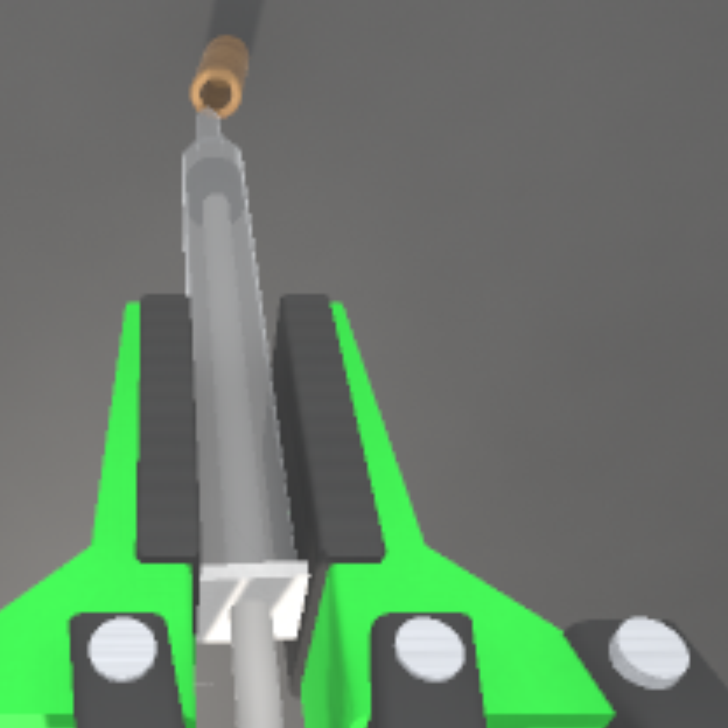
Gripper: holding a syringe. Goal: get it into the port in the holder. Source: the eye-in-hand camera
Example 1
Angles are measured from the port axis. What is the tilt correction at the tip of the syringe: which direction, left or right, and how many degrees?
Right, 10°
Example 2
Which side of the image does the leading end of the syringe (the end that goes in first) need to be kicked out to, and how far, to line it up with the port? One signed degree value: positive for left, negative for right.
-10°
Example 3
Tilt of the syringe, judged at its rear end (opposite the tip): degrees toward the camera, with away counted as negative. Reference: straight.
-6°
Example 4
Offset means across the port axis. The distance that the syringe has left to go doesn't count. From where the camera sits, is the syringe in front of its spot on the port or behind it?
behind
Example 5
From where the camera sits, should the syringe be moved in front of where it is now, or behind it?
in front
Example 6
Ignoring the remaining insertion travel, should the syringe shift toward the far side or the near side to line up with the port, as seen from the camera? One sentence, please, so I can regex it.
It should shift toward the near side.
